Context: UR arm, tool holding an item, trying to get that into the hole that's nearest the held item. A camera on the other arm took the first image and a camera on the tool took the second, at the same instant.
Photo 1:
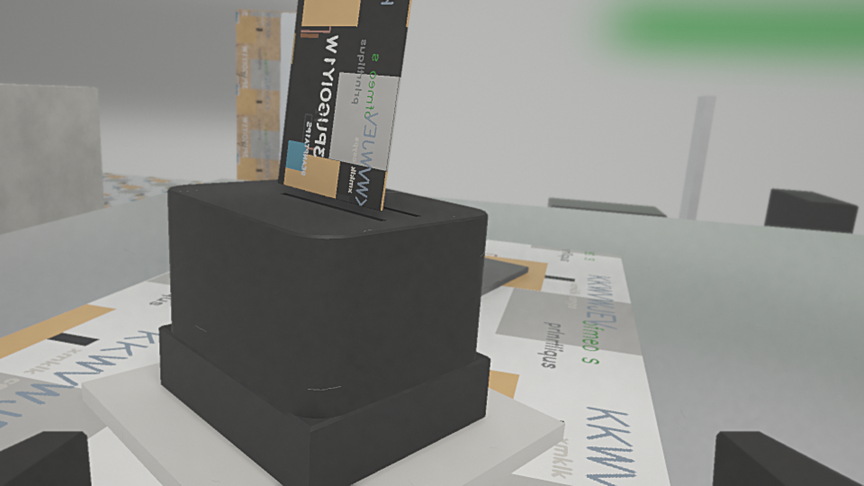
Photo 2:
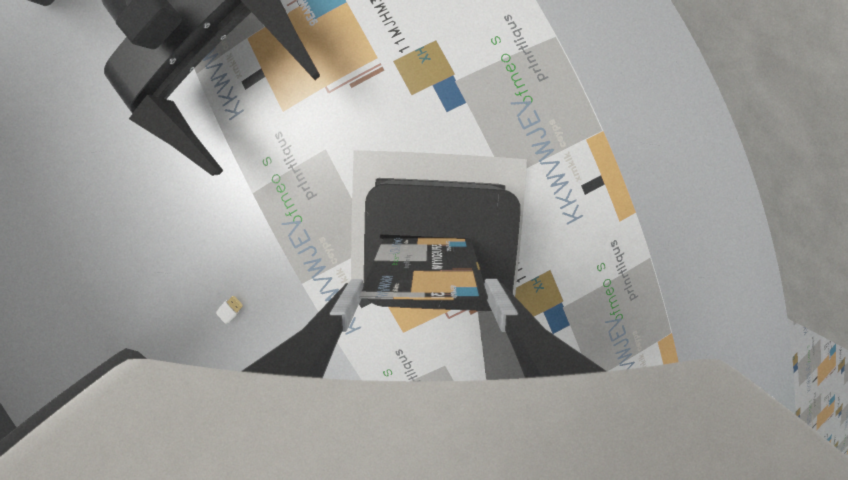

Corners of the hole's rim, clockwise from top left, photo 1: (279, 193), (286, 193), (387, 220), (381, 221)
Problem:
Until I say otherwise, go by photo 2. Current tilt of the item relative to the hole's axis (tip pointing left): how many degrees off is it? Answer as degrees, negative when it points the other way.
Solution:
-1
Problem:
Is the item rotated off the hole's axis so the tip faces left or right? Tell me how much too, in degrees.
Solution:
Right, 1°
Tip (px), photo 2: (426, 239)
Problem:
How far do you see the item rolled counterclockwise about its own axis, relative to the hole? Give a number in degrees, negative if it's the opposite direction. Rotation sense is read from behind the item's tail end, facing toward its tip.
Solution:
3
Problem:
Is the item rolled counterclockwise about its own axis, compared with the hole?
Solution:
Yes
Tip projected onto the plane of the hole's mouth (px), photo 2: (426, 238)
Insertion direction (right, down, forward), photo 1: [-0.07, 0.97, 0.23]
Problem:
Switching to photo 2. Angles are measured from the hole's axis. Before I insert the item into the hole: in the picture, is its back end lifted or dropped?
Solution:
Dropped
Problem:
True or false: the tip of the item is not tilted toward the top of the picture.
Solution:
False
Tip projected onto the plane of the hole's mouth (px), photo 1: (325, 205)
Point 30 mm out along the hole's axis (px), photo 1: (331, 115)
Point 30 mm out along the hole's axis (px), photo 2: (424, 248)
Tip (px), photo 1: (325, 196)
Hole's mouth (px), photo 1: (329, 205)
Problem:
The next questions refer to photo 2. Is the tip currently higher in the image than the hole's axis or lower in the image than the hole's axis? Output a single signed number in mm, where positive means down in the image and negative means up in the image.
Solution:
-0.2
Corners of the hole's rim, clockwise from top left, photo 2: (379, 234), (468, 238), (468, 242), (379, 238)
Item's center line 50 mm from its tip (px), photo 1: (344, 44)
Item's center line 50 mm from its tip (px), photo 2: (425, 267)
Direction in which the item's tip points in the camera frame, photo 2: [0.02, -0.29, 0.96]
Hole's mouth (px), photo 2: (424, 238)
